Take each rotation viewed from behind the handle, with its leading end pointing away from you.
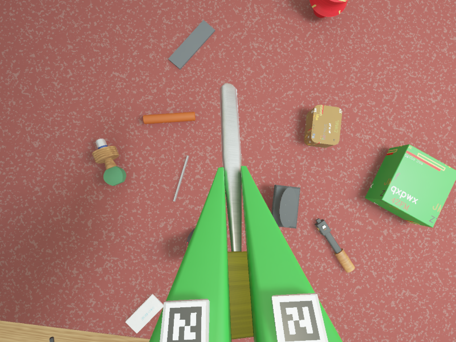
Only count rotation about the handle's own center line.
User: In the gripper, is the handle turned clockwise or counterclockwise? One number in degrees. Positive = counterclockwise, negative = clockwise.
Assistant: -20
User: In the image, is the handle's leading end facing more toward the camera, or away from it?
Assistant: Away
